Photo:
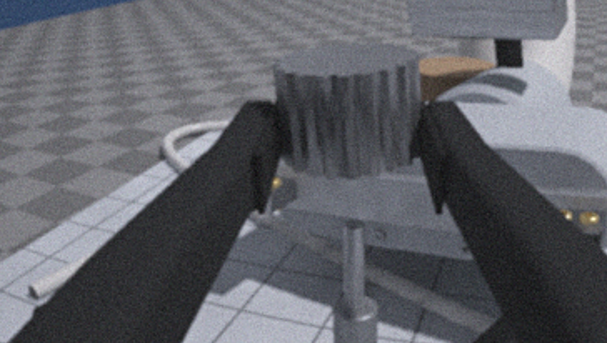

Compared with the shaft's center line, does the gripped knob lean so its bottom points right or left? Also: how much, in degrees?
3 degrees right
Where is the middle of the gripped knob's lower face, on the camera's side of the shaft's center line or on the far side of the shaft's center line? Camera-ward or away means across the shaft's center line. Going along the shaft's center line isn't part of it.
camera's side
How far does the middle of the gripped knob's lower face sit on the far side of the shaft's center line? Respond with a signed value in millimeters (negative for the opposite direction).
-3
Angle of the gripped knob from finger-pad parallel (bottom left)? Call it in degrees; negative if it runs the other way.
-4
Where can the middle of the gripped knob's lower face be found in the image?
(352, 151)
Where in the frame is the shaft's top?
(353, 222)
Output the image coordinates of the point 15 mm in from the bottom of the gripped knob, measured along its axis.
(348, 93)
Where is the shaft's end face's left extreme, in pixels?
(344, 222)
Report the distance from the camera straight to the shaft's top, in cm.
16.9 cm
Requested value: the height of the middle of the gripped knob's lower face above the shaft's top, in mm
21
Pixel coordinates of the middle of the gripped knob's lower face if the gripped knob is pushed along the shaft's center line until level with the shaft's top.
(353, 228)
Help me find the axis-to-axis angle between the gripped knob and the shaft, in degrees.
3
